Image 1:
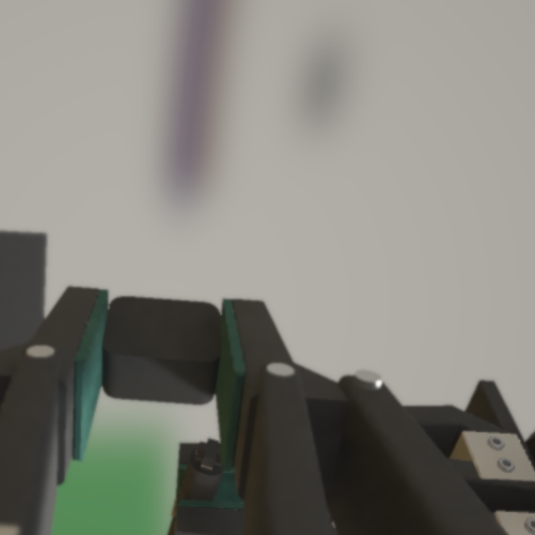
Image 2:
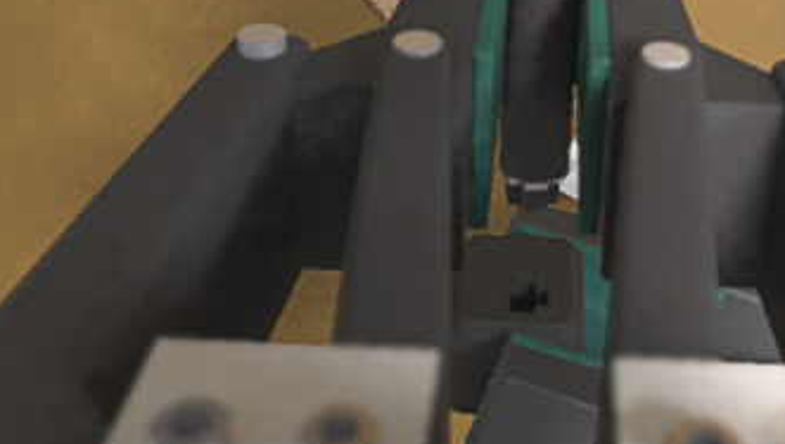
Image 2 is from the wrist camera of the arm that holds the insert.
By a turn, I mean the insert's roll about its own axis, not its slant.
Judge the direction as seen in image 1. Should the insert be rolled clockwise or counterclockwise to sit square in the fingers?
counterclockwise

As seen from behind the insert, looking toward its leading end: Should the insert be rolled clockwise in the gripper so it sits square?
yes

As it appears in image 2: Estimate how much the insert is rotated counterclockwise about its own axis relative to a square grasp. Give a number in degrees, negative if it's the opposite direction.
+10
